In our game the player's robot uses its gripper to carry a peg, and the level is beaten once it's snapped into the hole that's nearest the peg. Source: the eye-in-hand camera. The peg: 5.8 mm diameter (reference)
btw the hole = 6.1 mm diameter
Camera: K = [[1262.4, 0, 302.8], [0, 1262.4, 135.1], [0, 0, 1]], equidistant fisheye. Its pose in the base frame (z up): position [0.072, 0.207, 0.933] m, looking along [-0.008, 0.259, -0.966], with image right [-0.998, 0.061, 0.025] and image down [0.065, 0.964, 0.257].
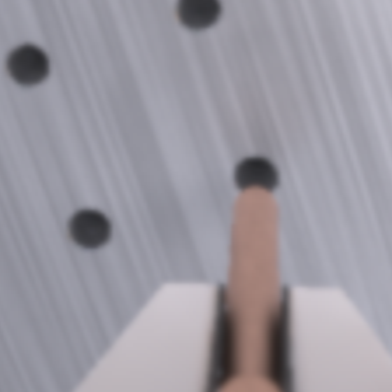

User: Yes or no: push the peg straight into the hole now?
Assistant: Yes. It's lined up and straight, so guide it straight in.
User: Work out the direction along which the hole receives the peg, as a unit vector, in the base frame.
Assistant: [0.00, 0.00, -1.00]
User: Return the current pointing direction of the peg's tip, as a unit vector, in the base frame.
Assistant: [0.00, 0.00, -1.00]
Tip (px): (255, 208)
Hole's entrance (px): (255, 178)
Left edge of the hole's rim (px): (234, 177)
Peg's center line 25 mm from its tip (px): (253, 278)
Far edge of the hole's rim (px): (255, 198)
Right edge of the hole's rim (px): (277, 178)
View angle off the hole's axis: 17°
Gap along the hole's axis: 14 mm
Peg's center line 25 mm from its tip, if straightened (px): (252, 278)
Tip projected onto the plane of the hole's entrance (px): (256, 178)
